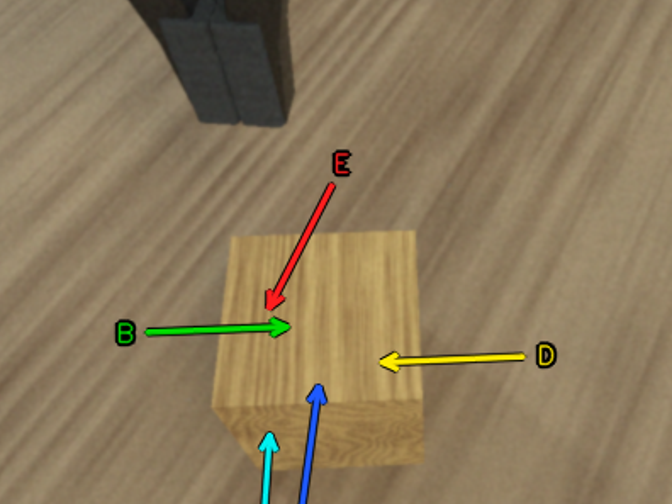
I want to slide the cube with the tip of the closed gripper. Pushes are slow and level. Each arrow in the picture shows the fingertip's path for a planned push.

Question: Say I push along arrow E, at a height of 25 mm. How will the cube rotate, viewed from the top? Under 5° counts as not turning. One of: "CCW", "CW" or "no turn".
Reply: CCW
